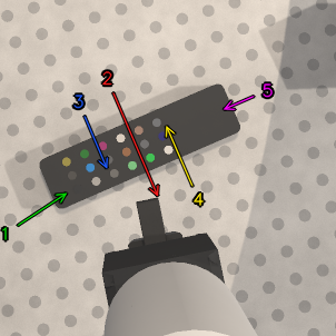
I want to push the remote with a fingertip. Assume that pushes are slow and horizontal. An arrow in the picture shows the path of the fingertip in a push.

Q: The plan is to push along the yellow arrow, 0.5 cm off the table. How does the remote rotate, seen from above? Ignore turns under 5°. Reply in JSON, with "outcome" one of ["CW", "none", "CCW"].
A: {"outcome": "CCW"}
